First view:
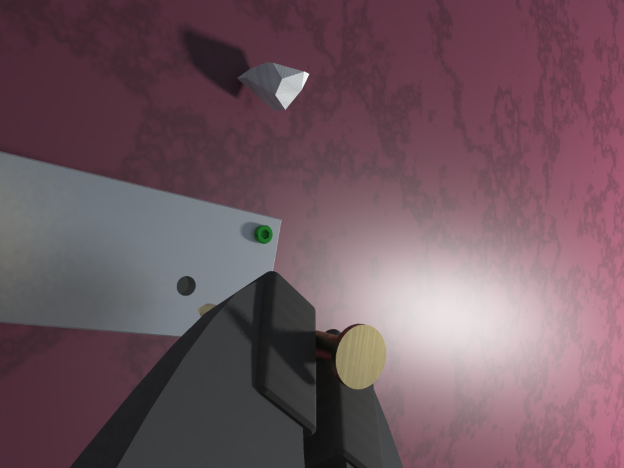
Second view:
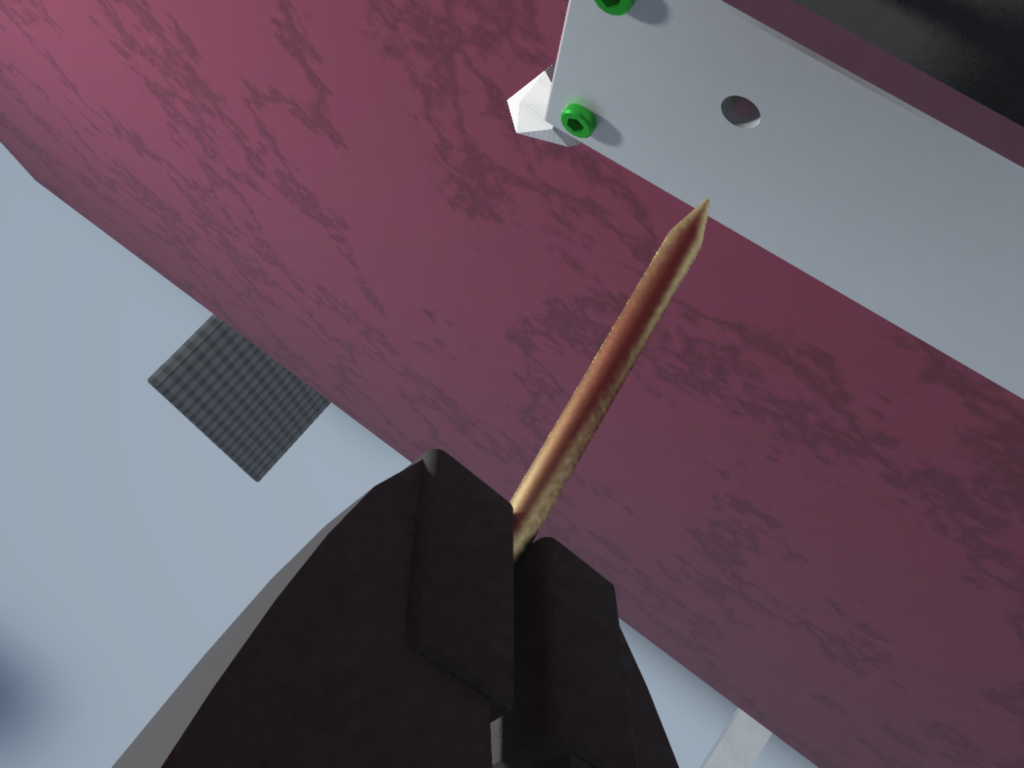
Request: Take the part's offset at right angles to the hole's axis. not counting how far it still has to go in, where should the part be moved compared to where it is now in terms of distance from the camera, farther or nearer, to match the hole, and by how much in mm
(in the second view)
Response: farther, 4.3 mm
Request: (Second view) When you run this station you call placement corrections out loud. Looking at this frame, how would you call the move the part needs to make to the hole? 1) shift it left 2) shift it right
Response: 1
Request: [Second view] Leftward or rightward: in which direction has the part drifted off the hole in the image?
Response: Rightward
